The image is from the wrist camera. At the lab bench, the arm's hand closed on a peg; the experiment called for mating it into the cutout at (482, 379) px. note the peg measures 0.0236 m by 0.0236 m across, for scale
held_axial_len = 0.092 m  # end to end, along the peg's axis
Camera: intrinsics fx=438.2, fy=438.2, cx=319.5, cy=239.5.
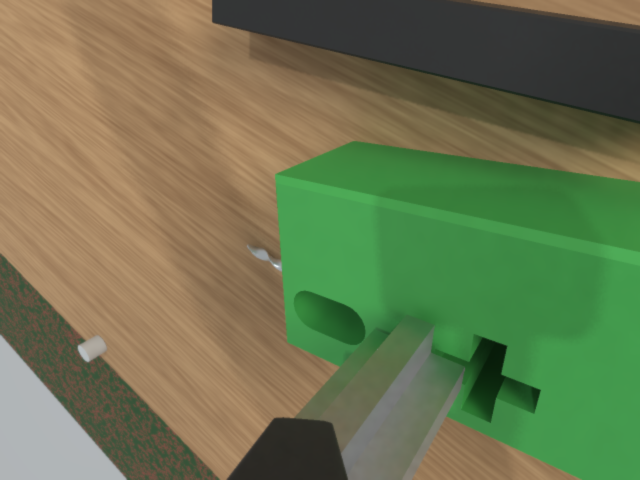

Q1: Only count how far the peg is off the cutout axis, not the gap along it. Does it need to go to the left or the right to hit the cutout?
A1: right
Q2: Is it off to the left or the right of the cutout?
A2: left
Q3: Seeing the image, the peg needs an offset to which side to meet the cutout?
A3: The right
